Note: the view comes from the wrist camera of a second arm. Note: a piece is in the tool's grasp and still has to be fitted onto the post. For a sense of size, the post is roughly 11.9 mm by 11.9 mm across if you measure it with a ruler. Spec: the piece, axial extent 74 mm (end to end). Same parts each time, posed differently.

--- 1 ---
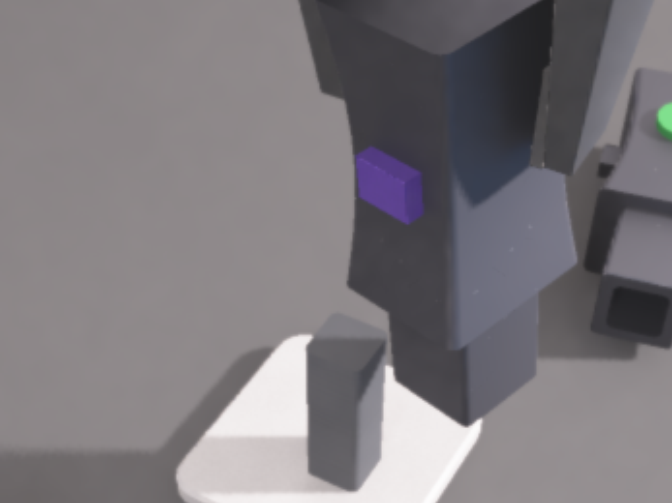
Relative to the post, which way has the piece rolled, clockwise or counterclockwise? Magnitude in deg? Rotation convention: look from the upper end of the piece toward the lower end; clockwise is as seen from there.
Clockwise, 18°

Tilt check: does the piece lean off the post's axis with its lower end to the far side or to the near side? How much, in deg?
Near side, 2°

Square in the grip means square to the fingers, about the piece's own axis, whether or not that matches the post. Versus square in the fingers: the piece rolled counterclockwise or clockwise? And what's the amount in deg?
Clockwise, 18°

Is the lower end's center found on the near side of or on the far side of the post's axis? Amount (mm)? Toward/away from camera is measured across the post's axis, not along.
Near side, 10 mm
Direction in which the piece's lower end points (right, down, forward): [0.09, 0.68, 0.73]

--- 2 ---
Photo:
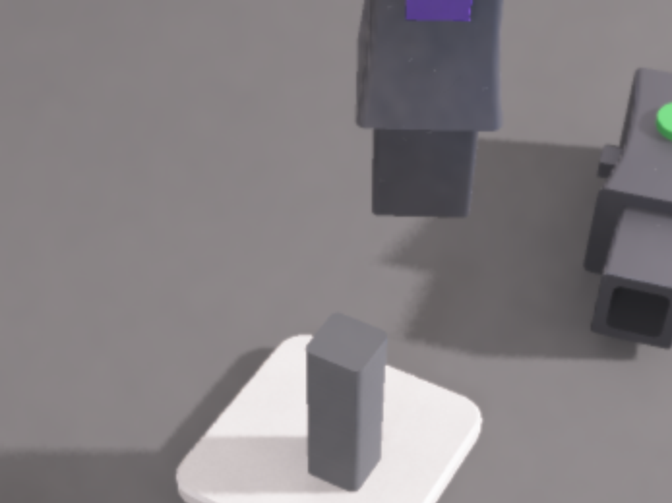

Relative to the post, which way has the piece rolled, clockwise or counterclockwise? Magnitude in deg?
Counterclockwise, 28°

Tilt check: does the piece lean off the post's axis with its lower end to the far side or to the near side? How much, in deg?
0°

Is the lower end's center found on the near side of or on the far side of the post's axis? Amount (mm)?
Far side, 31 mm
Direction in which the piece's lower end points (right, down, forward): [-0.01, 0.65, 0.76]

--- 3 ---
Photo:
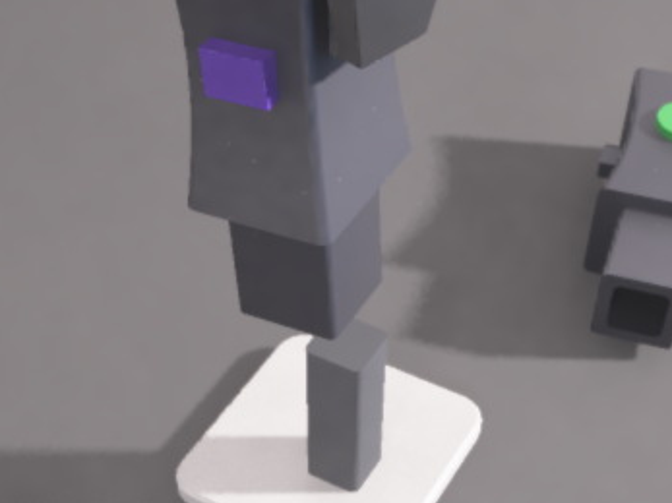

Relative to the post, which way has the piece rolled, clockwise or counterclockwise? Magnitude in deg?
Counterclockwise, 2°

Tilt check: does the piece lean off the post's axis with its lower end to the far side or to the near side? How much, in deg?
Near side, 4°

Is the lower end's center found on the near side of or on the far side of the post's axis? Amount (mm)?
Near side, 7 mm
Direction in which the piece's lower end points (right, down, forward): [0.05, 0.70, 0.71]

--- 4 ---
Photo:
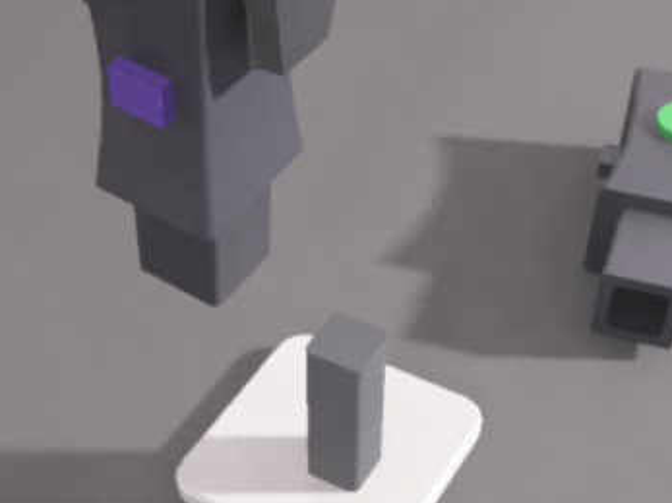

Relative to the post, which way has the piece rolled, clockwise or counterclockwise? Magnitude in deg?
Clockwise, 3°

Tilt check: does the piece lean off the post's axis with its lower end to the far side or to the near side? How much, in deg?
Far side, 4°

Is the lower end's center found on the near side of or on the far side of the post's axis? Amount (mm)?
Far side, 20 mm
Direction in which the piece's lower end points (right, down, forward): [-0.05, 0.59, 0.81]

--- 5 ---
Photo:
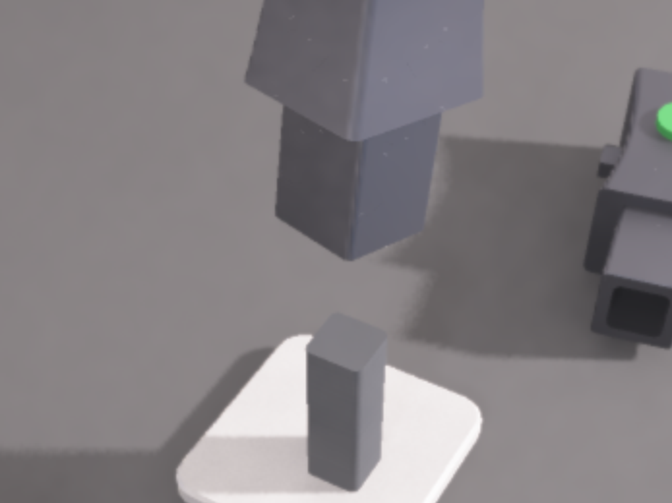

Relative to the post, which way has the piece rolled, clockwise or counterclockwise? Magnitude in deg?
Clockwise, 17°

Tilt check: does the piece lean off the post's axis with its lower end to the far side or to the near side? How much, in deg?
Near side, 10°

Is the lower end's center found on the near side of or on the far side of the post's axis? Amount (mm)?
0 mm
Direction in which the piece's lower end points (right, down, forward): [-0.10, 0.77, 0.63]
